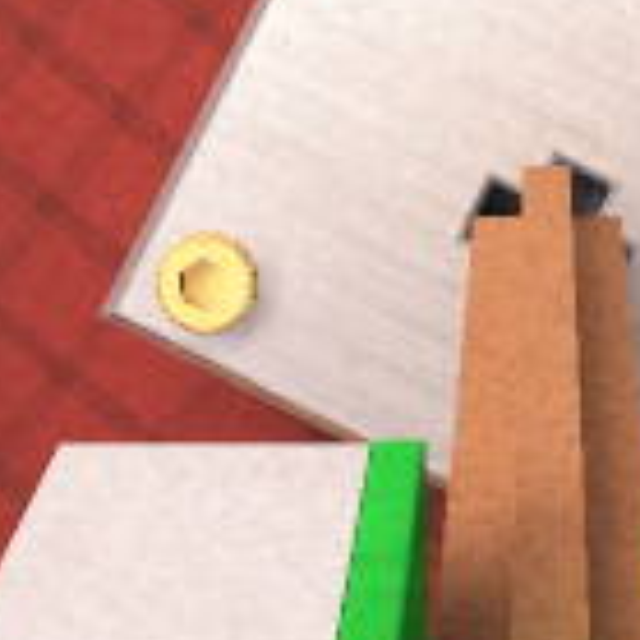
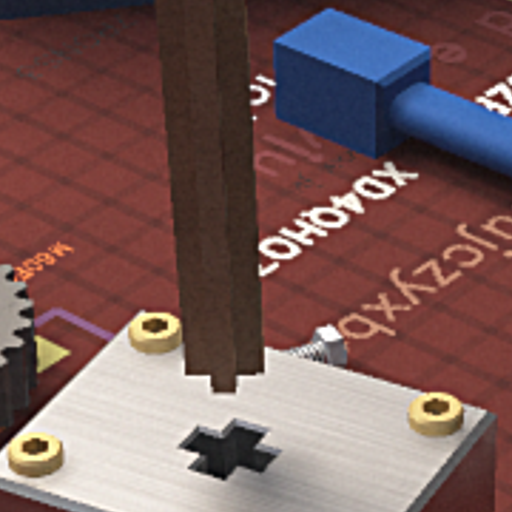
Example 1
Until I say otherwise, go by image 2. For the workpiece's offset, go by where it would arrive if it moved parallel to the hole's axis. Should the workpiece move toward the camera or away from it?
toward
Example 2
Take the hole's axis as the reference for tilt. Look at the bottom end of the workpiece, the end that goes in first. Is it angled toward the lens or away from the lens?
away
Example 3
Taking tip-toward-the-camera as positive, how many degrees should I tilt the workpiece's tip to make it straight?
9 degrees
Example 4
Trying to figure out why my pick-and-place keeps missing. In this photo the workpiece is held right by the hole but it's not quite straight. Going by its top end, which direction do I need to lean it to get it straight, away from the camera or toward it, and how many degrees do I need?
Away from the camera, 9°
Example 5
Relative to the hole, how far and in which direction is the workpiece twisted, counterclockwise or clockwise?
It's twisted 27° counterclockwise.
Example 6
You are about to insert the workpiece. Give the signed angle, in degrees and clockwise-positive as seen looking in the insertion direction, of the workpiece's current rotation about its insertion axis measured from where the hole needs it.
-27°
